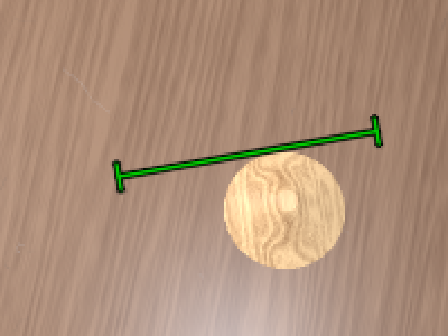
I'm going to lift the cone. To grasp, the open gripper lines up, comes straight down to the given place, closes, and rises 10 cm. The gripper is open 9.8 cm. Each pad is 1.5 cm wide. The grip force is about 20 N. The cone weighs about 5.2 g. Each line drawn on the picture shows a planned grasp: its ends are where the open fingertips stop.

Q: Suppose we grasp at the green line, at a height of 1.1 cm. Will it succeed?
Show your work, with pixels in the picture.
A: Open fingertips: (118, 176) and (376, 131)
Way in: clear.
Between the pads: nothing. They close 0.5 cm short of it.
Answer: No.
